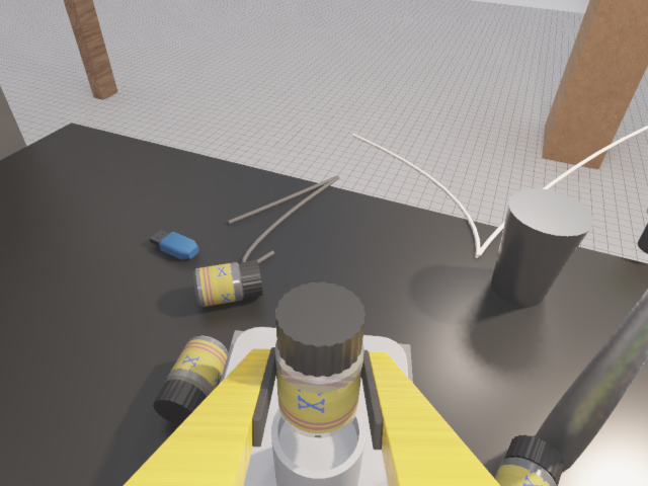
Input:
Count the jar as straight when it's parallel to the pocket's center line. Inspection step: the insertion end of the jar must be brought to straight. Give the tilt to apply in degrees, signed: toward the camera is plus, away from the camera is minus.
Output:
-4°
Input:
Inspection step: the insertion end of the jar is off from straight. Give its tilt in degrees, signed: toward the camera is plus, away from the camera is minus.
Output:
4°
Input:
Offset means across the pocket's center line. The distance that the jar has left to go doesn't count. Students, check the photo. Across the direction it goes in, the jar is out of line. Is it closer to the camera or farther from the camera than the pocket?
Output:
Farther
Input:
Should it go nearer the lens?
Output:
Yes
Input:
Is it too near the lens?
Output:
No
